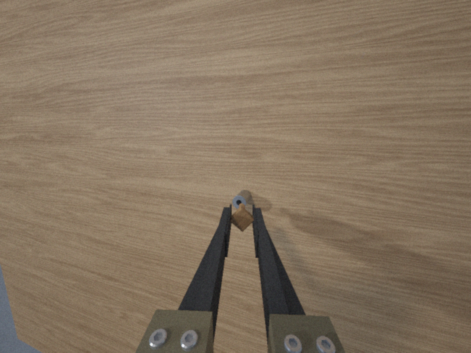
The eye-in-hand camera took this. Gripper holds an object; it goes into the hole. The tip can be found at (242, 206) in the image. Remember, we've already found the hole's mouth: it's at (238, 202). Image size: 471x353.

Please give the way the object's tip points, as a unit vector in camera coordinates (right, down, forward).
[0.04, -0.16, 0.99]
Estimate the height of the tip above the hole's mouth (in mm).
10.4
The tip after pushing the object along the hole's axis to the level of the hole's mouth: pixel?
(245, 202)
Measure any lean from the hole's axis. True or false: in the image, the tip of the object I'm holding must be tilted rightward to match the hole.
True
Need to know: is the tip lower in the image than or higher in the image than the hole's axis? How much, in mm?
0.6 mm higher
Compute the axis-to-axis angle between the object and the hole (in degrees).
15.3
